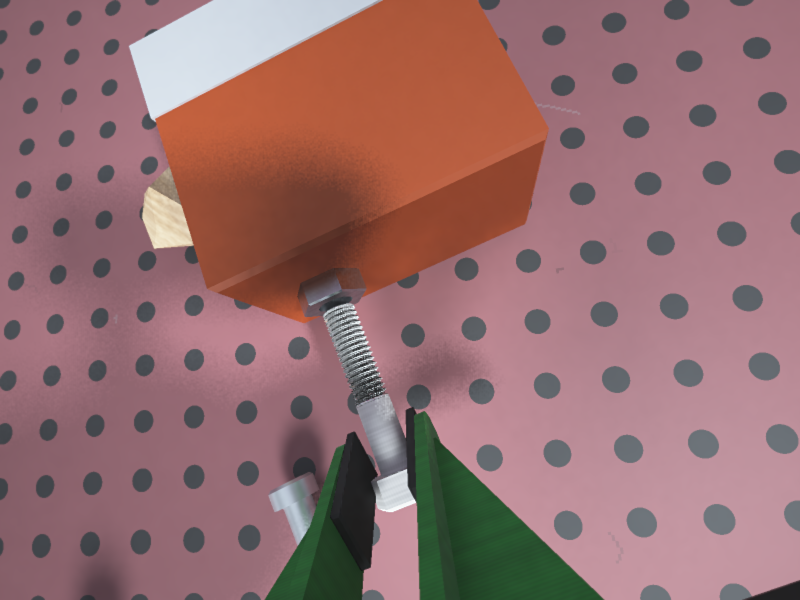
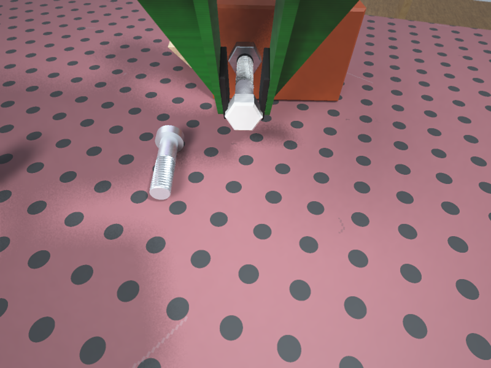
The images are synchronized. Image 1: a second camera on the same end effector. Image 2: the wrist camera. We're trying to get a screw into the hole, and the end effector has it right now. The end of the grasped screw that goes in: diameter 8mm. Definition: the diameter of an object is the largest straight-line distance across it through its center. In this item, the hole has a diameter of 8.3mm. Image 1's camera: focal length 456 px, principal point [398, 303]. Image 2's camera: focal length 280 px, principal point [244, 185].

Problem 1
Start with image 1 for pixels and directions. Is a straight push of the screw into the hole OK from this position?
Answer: Yes. It's lined up and straight, so slide it straight in.
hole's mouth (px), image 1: [335, 304]
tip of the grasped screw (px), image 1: [338, 310]
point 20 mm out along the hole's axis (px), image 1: [366, 383]
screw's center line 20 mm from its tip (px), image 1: [368, 390]
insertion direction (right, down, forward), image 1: [-0.37, -0.90, 0.24]
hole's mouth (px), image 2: [244, 62]
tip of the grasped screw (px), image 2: [244, 63]
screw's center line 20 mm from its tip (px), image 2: [244, 84]
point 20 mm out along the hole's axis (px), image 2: [244, 82]
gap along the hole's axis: 2 mm
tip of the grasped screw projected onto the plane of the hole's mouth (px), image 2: [244, 62]
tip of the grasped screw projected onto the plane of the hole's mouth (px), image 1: [335, 304]
